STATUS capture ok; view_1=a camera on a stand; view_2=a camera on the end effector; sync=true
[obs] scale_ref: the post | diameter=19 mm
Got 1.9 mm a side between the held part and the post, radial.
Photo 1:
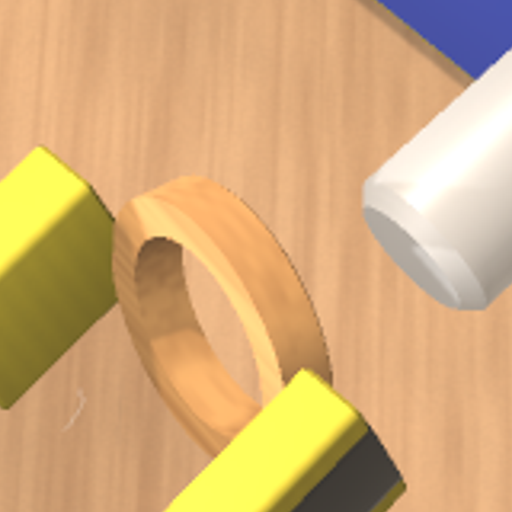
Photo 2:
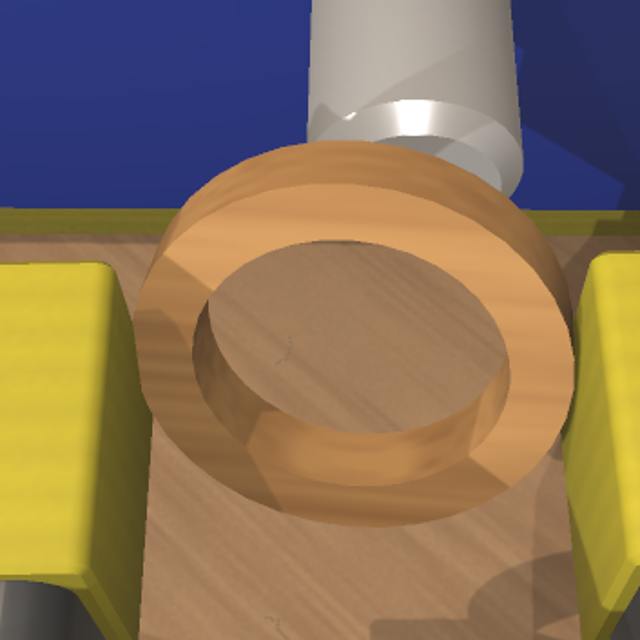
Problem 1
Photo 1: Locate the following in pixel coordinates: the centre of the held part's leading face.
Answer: (244, 314)
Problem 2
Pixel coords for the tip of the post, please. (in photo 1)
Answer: (411, 258)
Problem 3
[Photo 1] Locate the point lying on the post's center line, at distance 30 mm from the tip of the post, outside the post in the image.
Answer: (200, 454)
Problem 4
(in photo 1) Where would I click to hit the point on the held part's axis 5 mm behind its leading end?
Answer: (204, 334)
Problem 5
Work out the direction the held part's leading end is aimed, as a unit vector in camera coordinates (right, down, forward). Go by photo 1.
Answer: [0.70, -0.34, 0.63]
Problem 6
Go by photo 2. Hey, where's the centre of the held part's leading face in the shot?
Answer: (358, 320)
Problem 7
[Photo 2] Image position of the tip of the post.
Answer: (415, 189)
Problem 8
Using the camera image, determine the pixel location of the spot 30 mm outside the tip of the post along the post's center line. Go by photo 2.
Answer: (423, 515)
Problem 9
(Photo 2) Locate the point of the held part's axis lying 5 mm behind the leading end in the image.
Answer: (350, 363)
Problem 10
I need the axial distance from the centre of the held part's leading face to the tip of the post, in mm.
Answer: 18
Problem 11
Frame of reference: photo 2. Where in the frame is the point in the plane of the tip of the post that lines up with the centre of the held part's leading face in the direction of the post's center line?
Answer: (359, 137)
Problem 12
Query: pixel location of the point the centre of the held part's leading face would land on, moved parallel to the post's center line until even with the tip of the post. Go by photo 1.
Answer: (369, 201)
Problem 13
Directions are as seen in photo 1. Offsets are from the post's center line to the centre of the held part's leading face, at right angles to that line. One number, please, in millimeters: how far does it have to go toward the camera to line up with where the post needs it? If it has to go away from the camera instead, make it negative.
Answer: -4 mm
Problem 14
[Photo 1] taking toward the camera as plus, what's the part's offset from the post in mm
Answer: +4 mm
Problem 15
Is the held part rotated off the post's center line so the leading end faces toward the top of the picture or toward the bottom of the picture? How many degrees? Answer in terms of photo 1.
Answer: 15° down
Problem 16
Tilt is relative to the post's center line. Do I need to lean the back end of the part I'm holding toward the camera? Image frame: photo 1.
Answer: No.
